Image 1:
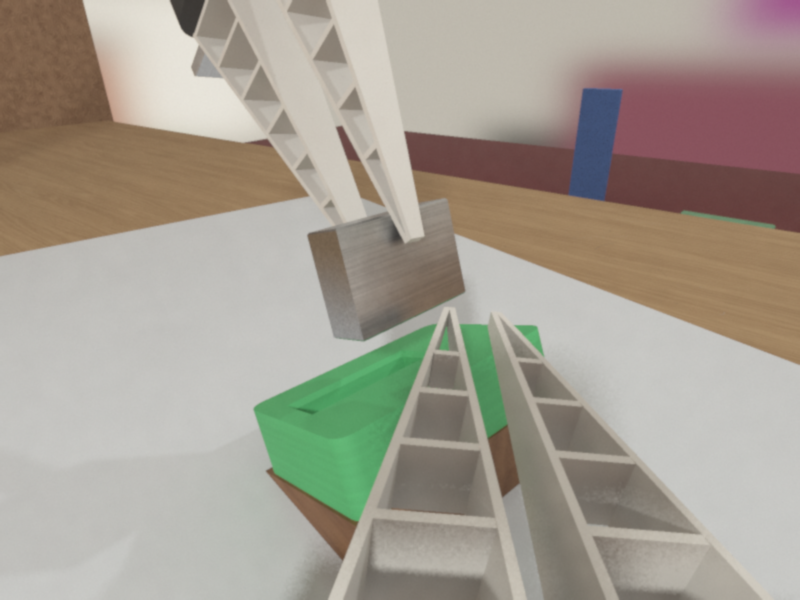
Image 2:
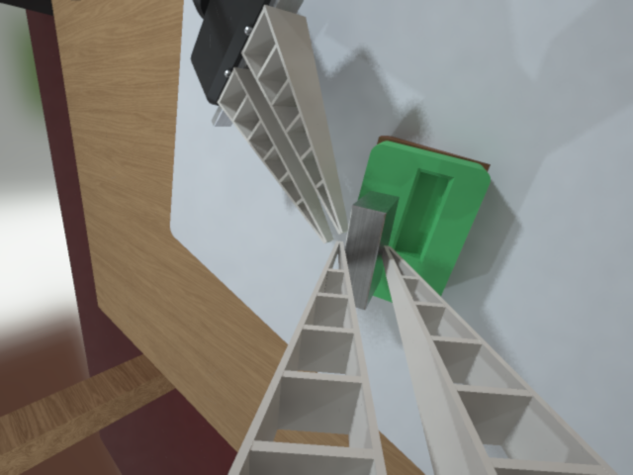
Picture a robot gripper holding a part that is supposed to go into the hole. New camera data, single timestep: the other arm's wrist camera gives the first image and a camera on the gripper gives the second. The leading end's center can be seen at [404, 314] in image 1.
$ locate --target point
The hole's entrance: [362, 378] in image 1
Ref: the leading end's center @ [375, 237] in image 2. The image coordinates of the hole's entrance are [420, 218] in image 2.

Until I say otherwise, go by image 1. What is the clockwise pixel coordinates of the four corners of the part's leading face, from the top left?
[336, 338], [435, 293], [463, 293], [364, 341]

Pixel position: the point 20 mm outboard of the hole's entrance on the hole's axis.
[347, 327]

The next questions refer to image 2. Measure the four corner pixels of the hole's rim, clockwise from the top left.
[420, 172], [449, 180], [419, 260], [393, 251]

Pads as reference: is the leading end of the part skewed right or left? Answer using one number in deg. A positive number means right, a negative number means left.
23

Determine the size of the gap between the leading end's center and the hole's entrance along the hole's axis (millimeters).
21 mm

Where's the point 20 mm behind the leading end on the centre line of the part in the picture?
[366, 249]

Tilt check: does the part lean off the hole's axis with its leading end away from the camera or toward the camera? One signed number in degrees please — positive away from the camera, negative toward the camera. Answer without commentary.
0

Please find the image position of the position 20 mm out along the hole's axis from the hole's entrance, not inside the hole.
[418, 228]

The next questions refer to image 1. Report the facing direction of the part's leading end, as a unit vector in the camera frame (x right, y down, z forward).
[0.22, 0.95, 0.22]

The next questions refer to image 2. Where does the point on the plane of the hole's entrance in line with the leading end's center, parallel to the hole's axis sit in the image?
[381, 225]

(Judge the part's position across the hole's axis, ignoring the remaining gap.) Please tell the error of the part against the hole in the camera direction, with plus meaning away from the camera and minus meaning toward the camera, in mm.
+12 mm

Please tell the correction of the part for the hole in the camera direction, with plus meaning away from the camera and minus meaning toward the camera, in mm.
-12 mm

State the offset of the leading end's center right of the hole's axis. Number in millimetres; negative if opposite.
-20

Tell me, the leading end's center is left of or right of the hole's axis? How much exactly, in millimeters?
Left, 20 mm

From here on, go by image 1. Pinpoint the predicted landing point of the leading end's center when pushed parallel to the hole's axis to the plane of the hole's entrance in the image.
[419, 370]

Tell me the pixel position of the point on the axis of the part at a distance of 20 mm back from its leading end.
[391, 258]

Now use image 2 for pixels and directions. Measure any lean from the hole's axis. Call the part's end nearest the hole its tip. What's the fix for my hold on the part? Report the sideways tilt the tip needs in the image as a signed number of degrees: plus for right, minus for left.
-4°

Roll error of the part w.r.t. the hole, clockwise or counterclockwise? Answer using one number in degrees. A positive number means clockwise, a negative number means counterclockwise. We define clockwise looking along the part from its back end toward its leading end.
-5
